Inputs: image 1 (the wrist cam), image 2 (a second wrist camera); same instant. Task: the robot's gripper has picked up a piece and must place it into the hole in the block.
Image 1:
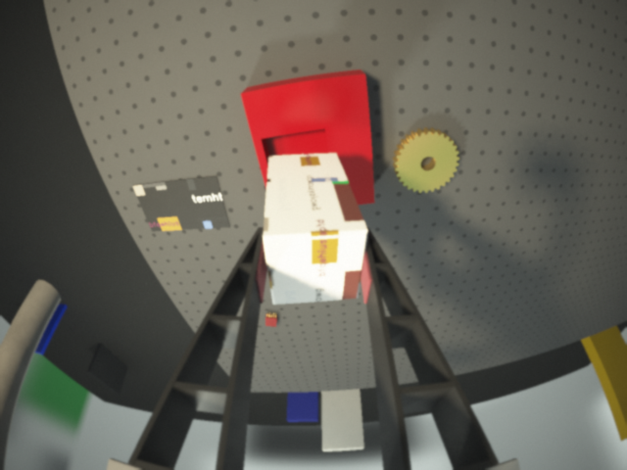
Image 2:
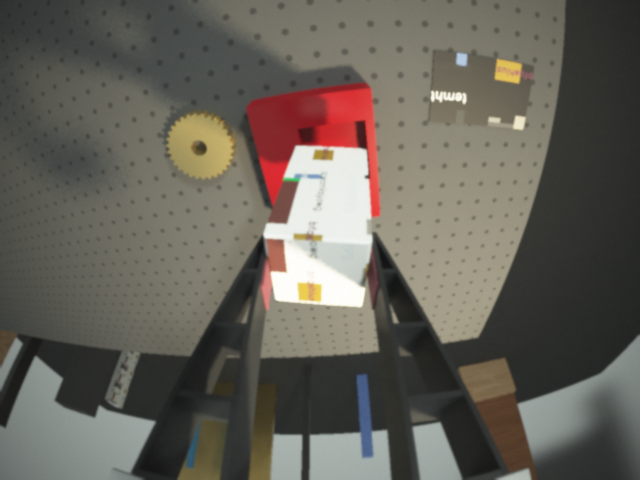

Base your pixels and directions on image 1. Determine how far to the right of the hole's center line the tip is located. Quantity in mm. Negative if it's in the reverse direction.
4
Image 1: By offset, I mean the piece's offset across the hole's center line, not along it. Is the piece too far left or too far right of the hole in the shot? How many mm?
Right, 4 mm
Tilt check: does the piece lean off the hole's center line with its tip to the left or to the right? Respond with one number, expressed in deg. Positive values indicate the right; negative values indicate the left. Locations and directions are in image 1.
-5.2
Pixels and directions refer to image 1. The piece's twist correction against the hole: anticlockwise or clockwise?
The twist correction is anticlockwise.
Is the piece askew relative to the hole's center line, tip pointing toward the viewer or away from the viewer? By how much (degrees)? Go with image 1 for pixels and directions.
2.6° away
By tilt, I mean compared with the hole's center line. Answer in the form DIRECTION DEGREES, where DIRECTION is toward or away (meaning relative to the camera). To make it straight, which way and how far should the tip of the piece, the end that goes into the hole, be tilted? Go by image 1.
toward 2.6
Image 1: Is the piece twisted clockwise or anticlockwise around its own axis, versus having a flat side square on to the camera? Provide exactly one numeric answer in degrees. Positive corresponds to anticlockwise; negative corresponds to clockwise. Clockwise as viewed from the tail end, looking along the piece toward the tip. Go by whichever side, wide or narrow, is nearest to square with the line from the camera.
-6.1
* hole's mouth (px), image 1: [298, 162]
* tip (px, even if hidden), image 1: [303, 183]
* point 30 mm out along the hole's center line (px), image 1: [296, 183]
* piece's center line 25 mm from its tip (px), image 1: [306, 204]
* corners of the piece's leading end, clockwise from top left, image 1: [271, 156], [334, 154], [332, 207], [275, 210]
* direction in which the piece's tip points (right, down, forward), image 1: [-0.09, -0.61, 0.79]
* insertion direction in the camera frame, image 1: [0.00, -0.64, 0.77]
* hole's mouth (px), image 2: [335, 154]
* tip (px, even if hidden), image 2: [330, 176]
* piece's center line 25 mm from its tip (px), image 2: [327, 200]
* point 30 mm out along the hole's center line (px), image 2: [338, 174]
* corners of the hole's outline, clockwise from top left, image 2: [297, 129], [365, 120], [370, 178], [309, 186]
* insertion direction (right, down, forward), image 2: [0.00, -0.64, 0.77]
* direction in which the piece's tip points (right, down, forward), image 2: [0.09, -0.67, 0.74]
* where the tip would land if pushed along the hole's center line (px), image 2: [329, 155]
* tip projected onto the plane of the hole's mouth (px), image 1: [304, 161]
